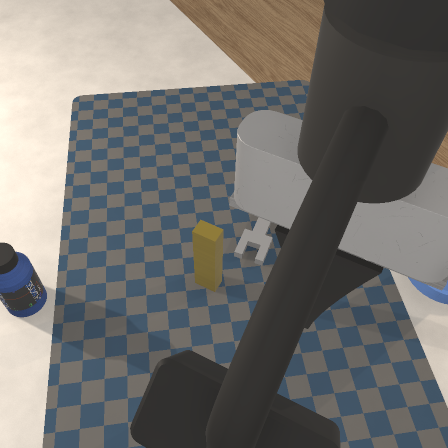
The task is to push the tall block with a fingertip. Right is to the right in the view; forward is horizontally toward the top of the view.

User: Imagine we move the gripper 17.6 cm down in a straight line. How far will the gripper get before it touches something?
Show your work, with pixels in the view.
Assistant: Path of the gripper's tip: (305, 320) to (274, 410)
Height above the table: 20.3 cm to 2.7 cm
Nothing is in the way.
Answer: All the way
